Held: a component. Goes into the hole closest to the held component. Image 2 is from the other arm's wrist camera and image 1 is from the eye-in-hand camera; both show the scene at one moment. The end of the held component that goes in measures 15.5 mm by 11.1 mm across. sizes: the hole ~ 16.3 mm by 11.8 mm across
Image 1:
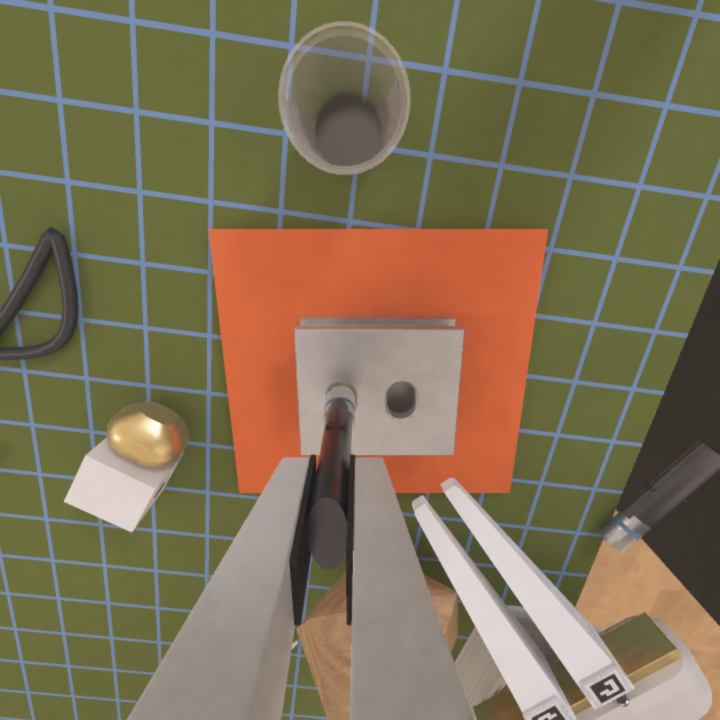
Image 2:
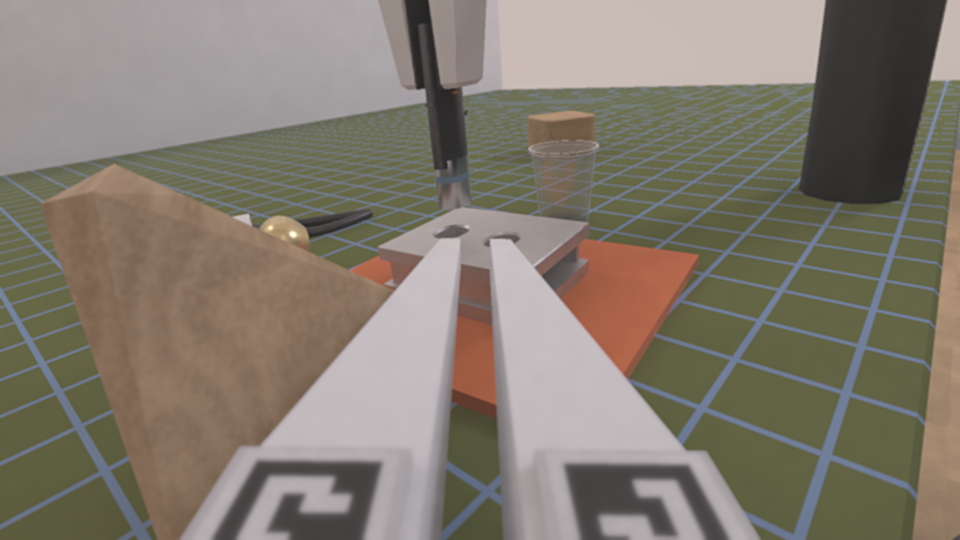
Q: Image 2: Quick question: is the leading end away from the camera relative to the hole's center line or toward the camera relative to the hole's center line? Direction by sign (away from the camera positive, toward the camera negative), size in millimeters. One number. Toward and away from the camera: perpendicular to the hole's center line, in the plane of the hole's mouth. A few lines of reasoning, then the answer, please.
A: Image 2: leading end at (455, 204), hole at (451, 231)
Image 1: leading end at (341, 403), hole at (341, 401)
Let g be the gap along the axis, d the offset away from image 2's camera, and s the offset to the right in image 2
s ≈ 2.7 mm
In image 2 it looks 10.8 mm out along the axis: 0.95 g + 0.33 d = 10.8
In image 1 it looks 0.8 mm out along the axis: 0.42 g - 0.65 d - 0.63 s = 0.8
Solving: g = 10.4 mm, d = 2.9 mm
=> 2.9
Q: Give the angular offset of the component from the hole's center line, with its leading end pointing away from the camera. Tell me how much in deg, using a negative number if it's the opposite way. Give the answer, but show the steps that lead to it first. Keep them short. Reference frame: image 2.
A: If it were straight, the component would be seen about 74° from end-on
It's seen about 74° from end-on
Its rear end leans 74 - 74 = 0°
=> 0
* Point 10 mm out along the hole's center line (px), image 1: (340, 412)
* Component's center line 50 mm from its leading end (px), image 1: (332, 485)
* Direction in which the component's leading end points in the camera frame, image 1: [0.00, -0.32, 0.95]
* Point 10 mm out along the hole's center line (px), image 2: (449, 208)
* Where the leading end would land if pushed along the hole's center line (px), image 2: (457, 228)
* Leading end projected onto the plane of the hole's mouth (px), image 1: (342, 392)
